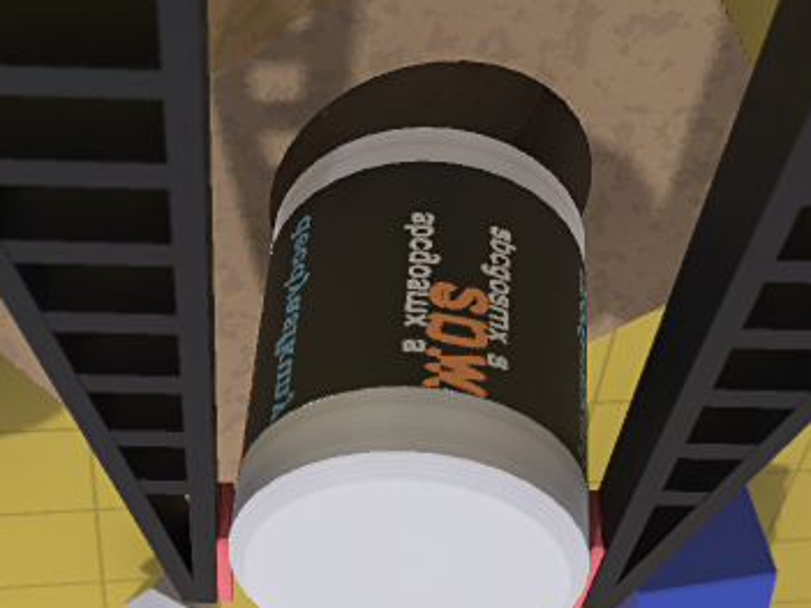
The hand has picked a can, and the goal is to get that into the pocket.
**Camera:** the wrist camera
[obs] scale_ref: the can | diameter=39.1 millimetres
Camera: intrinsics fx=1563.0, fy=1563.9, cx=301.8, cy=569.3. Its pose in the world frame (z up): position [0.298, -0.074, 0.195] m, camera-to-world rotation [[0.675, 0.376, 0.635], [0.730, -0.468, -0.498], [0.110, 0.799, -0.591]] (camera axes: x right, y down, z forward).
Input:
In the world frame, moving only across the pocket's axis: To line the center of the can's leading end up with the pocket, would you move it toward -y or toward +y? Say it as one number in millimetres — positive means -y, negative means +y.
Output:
-3
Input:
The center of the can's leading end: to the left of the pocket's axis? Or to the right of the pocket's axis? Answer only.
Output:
Left
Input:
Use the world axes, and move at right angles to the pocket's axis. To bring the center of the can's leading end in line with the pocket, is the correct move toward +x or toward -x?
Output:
-x
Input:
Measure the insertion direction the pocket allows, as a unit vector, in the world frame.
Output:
[0.00, 0.00, -1.00]
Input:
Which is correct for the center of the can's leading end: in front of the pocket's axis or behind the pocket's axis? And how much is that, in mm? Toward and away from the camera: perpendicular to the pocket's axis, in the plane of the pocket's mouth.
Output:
Behind, 3 mm
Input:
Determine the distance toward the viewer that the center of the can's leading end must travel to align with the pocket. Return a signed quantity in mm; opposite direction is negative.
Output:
3
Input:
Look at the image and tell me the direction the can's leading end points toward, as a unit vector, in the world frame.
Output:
[0.11, 0.17, -0.98]
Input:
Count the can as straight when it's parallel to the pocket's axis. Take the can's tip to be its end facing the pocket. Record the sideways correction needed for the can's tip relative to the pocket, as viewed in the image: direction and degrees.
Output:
Left, 11.7°
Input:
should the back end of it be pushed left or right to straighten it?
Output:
right
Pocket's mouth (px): (430, 200)
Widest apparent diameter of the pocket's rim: 329 px
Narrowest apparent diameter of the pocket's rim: 248 px
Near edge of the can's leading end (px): (402, 131)
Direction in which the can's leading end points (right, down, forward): [0.09, -0.82, 0.57]
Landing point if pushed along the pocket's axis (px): (423, 220)
